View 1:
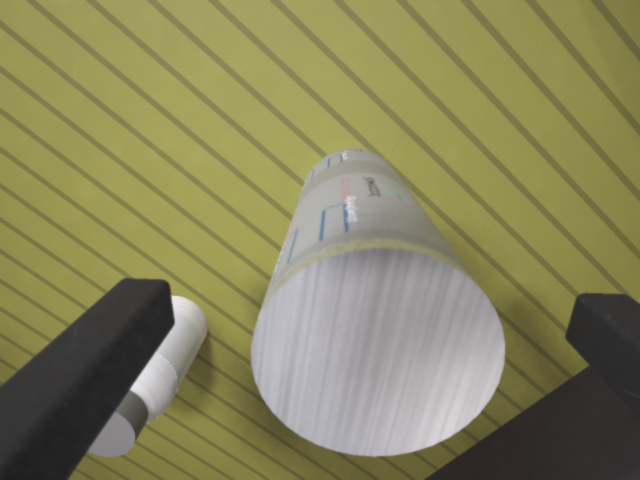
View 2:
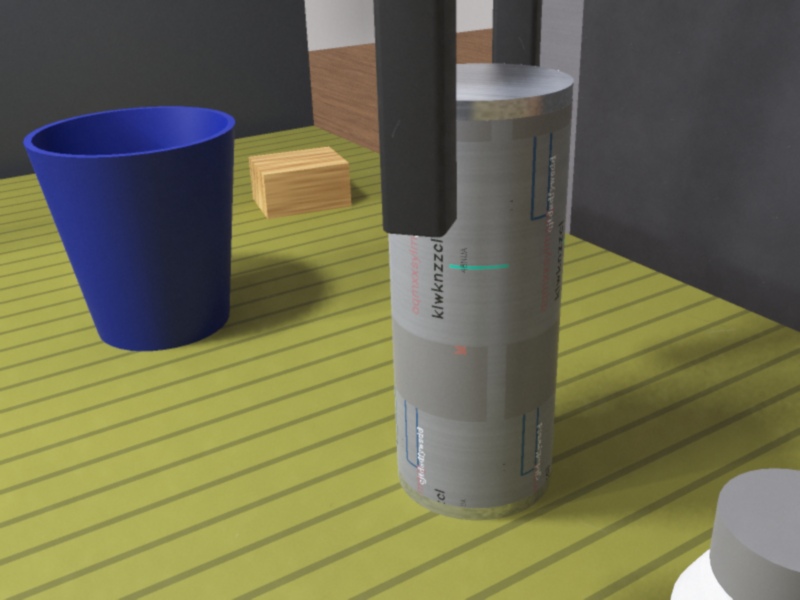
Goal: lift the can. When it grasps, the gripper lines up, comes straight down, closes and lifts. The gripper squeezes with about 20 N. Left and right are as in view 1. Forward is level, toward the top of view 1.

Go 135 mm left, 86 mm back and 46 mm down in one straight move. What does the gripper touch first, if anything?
The can
